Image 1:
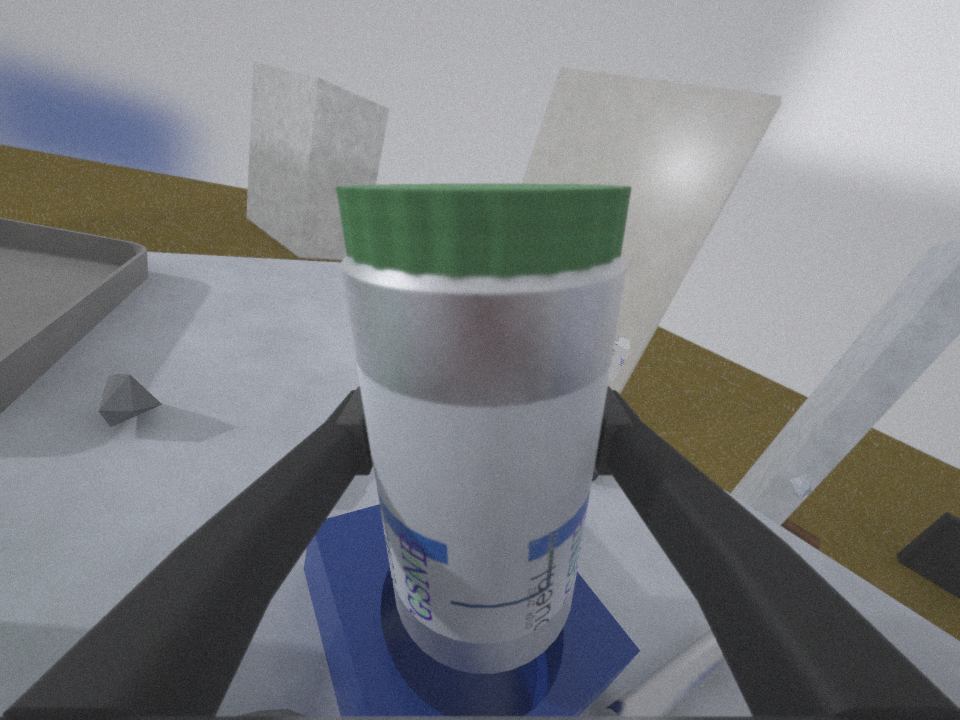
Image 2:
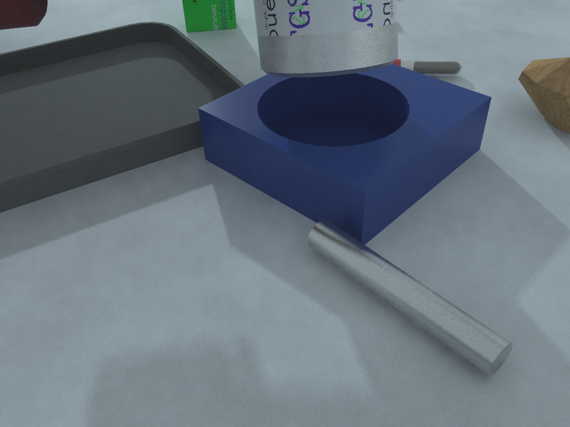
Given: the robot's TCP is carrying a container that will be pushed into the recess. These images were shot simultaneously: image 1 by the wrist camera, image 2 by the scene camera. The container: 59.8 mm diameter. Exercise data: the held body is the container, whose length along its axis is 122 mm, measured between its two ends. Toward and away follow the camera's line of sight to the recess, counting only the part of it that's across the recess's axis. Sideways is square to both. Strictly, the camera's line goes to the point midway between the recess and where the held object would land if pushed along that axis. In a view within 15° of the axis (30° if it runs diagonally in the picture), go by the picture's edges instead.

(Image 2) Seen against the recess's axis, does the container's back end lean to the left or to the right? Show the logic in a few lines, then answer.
Lower end at [329, 65]
20 mm back along its center line: [326, 18]
If it were straight, that would be at [330, 21]
The difference has a component of 4.2 px to the left
At about 2.38 px/mm, that's 4.2 / 2.38 = 1.8 mm
Its back end leans asin(1.8 / 20) = 5° that way, so its lower end points to the right
=> Left
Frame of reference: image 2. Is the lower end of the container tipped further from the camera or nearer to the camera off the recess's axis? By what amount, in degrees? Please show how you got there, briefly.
If it were straight, the container would be seen about 65° from end-on
It's seen about 82° from end-on
Its back end leans 82 - 65 = 17° further from the camera, so its lower end points nearer to the camera
=> Nearer, 17°
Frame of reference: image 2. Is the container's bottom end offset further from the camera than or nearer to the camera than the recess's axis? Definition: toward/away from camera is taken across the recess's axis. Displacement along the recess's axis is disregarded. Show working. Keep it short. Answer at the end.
Image 2: lower end at [329, 65], recess at [332, 105]
Image 1: lower end at [483, 574], recess at [475, 602]
Let g be the gap along the axis, d the offset away from image 2's camera, and s the offset to the right in image 2
s ≈ -2.1 mm
In image 2 it looks 16.9 mm out along the axis: 0.88 g + 0.48 d = 16.9
In image 1 it looks -1.8 mm across the axis (right is positive): -0.99 d - 0.15 s = -1.8
Solving: g = 18.0 mm, d = 2.1 mm
=> Further
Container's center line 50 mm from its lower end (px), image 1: [483, 460]
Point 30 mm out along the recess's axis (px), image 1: [502, 549]
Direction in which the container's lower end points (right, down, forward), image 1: [0.00, 0.90, 0.44]
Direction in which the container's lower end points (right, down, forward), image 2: [0.09, 0.92, 0.38]
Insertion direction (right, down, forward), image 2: [0.03, 0.77, 0.64]
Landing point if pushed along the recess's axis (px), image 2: [328, 102]
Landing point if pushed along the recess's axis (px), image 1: [468, 605]
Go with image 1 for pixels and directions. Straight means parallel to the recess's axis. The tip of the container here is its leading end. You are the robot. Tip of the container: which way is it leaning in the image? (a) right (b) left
a
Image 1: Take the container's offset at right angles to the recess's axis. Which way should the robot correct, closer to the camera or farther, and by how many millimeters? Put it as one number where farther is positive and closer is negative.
+2.4 mm
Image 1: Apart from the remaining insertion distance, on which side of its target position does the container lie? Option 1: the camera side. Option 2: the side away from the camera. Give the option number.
1
